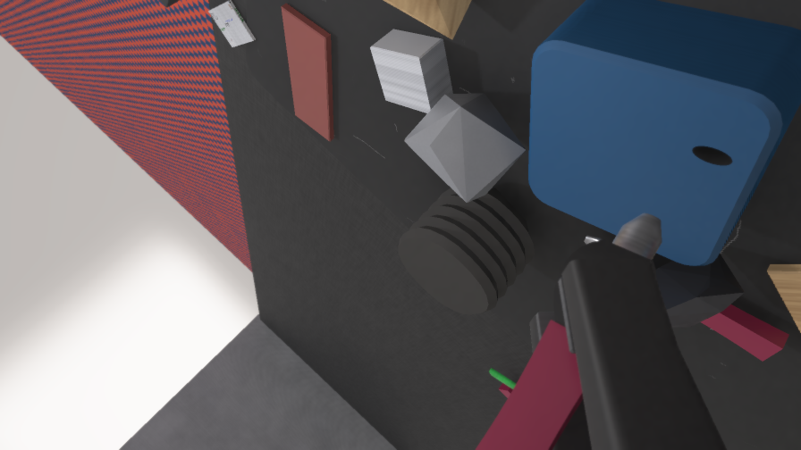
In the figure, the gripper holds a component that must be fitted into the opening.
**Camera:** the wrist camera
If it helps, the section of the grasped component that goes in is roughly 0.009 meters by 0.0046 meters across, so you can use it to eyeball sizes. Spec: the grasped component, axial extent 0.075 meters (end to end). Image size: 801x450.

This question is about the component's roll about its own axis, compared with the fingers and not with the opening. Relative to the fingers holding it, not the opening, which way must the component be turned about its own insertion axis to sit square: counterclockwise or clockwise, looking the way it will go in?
Clockwise
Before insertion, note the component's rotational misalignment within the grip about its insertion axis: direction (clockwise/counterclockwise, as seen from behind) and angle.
Counterclockwise, 15.2°
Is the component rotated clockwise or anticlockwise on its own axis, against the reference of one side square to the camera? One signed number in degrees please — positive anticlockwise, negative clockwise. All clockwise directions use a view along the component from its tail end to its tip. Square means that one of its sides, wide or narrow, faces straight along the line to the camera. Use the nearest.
9.5
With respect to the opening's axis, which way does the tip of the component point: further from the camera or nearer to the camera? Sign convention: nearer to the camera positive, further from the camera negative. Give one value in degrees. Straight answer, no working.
13.1
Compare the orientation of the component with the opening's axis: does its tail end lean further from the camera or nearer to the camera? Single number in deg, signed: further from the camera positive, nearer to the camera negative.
13.1
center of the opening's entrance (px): [711, 155]
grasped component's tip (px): [651, 217]
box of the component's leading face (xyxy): [642, 213, 660, 221]
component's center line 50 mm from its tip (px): [539, 407]
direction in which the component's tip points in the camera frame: [0.57, -0.79, 0.23]
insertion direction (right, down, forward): [0.64, -0.65, 0.41]
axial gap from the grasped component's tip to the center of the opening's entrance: 0.0258 m
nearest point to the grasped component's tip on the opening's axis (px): [666, 224]
